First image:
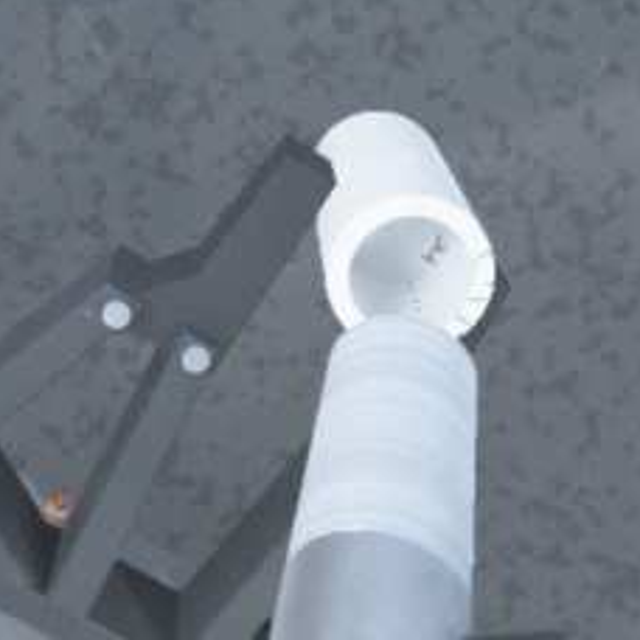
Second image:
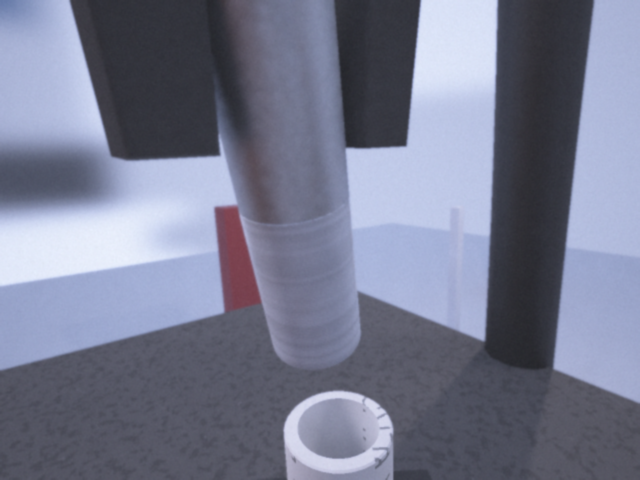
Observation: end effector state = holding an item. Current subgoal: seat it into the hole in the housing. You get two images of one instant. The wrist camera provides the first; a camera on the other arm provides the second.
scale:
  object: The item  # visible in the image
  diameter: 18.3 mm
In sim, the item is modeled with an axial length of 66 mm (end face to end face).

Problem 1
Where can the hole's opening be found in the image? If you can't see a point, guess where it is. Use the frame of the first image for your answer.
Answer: (411, 276)

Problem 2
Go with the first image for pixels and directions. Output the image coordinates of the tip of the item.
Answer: (402, 372)

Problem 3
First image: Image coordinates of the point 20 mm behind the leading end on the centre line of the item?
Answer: (386, 504)

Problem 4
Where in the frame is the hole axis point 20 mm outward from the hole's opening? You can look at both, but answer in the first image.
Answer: (435, 345)

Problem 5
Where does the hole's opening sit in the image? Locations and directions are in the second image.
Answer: (338, 425)

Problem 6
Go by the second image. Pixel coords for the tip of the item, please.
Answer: (316, 335)

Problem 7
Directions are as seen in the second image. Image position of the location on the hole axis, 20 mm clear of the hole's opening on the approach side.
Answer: (335, 348)

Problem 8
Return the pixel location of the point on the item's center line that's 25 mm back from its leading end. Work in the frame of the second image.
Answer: (299, 231)

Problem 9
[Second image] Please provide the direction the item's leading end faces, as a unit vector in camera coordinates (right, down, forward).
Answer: [0.12, 0.85, 0.51]

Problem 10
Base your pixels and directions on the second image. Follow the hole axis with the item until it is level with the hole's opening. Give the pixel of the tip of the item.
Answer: (321, 436)

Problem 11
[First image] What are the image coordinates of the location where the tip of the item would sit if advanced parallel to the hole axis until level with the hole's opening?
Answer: (377, 280)

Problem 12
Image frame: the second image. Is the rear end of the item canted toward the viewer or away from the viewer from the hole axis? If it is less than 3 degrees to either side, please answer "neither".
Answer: toward

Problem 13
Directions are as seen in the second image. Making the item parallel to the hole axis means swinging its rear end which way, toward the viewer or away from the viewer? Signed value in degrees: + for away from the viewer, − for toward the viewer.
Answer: +17

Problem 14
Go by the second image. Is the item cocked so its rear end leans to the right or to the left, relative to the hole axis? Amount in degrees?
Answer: 4 degrees left

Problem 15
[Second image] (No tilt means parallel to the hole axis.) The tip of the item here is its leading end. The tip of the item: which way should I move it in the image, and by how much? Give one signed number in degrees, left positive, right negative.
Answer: 4°

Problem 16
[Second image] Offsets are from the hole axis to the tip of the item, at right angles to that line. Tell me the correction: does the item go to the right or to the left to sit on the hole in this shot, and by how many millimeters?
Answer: To the right, 4 millimeters

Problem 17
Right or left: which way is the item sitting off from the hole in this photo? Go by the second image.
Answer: left

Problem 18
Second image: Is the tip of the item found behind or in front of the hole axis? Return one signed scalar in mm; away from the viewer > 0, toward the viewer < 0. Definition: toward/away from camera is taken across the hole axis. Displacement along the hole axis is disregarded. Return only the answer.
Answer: -3

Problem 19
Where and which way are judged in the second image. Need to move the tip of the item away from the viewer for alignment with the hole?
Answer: yes
